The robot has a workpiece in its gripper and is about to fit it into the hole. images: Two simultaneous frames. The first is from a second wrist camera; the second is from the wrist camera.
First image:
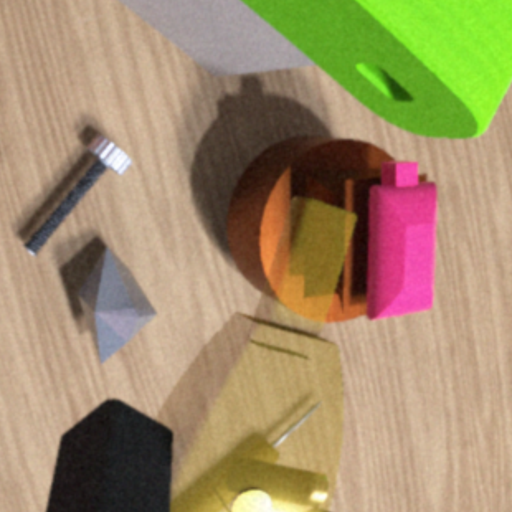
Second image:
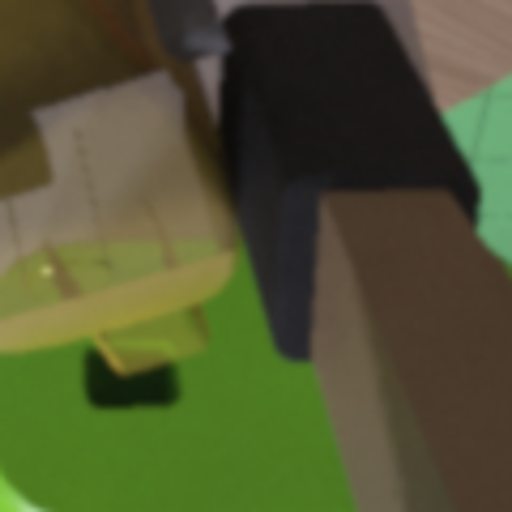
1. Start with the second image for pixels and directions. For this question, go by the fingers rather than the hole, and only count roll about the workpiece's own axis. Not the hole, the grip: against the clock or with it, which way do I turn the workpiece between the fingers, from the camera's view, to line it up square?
with

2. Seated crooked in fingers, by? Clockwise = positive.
-9°

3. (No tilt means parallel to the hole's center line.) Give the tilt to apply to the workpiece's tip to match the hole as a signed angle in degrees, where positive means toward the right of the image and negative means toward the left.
-14°

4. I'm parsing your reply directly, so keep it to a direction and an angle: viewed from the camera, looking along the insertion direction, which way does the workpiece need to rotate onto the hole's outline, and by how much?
clockwise 8°

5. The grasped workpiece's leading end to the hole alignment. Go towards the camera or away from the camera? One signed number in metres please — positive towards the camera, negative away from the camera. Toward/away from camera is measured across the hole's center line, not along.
-0.005

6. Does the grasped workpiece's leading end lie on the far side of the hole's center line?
No

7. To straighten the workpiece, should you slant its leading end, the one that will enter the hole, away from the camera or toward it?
toward

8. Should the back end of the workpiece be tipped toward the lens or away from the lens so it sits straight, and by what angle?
Away from the lens, 9°
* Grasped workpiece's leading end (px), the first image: (324,205)
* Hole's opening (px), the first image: (385,82)
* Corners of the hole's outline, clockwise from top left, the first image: (352,64), (375,62), (417,101), (393,101)
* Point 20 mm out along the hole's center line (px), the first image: (314,195)
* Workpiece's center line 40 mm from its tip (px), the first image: (231,481)
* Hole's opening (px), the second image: (131,374)
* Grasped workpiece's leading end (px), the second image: (157,331)
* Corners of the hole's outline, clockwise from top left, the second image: (80,343), (176,340), (183,406), (85,410)
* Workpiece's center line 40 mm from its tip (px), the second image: (36,139)
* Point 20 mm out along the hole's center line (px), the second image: (146,282)
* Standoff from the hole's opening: 0.021 m
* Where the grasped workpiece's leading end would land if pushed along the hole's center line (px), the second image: (139,427)
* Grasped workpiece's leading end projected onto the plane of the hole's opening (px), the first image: (402,80)

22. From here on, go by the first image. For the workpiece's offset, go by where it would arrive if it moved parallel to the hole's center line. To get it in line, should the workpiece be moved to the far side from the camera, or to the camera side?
To the far side from the camera, 5 mm.

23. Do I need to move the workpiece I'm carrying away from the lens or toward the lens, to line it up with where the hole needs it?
I need to move it away from the lens.
